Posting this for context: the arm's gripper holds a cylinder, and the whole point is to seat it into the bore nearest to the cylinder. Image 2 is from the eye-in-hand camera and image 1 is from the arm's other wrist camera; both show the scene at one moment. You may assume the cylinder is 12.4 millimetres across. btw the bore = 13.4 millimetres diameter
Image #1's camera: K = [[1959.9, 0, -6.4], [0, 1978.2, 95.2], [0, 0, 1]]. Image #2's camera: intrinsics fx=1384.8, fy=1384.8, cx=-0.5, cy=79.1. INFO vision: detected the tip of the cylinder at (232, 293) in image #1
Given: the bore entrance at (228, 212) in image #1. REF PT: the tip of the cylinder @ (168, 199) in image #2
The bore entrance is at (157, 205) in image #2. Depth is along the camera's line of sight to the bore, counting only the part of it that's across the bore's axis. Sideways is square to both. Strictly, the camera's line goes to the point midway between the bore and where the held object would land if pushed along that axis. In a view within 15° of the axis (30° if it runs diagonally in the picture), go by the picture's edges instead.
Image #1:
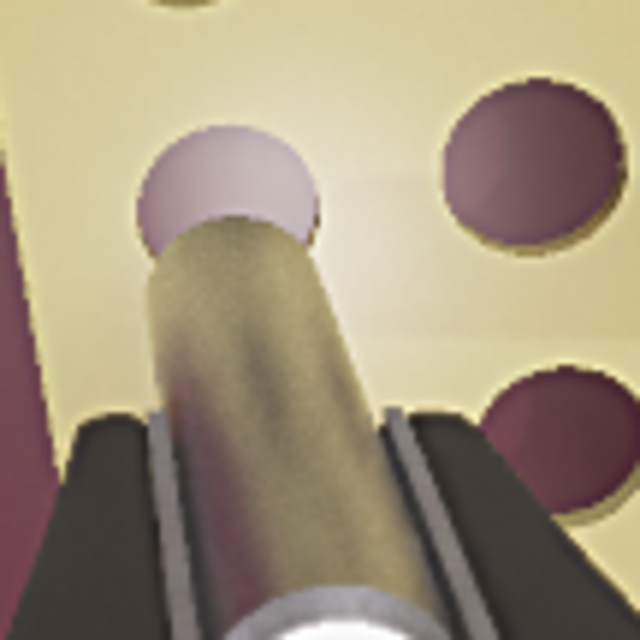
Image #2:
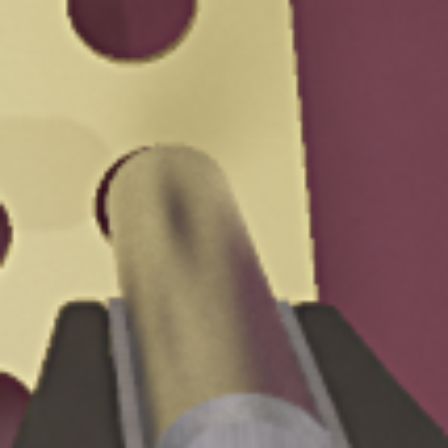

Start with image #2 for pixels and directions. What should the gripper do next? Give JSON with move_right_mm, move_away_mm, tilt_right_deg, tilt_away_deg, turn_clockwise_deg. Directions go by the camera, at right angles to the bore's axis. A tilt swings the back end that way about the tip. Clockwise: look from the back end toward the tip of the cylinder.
{"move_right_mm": -1.3, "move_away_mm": 3.2, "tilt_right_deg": 2, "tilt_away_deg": 1, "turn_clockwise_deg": 0}
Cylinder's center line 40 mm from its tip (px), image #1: (306, 589)
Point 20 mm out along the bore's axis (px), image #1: (244, 318)
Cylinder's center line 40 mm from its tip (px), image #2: (221, 400)
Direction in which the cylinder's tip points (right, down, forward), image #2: [0.02, -0.28, 0.96]
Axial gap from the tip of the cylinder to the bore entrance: 7 mm
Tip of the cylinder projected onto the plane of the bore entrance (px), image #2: (159, 174)
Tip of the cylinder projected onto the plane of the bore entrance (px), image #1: (226, 257)
